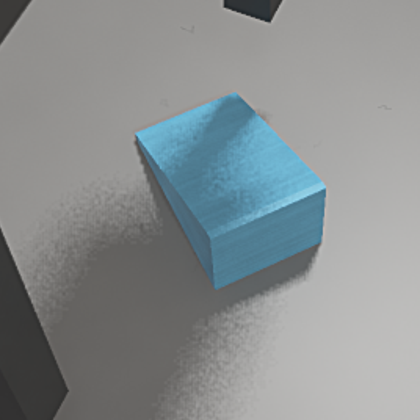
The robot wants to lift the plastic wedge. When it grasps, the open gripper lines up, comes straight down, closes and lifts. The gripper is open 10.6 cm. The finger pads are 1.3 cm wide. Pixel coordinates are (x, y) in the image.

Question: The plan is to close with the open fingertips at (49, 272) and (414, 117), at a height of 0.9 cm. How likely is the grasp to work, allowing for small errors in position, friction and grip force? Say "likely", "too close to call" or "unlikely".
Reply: likely
